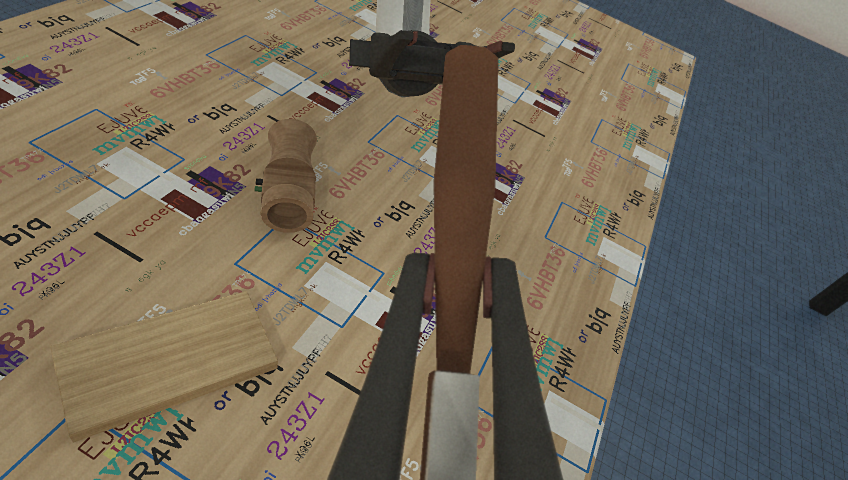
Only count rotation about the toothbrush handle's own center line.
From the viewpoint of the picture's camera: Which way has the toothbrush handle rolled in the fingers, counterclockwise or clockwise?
Clockwise
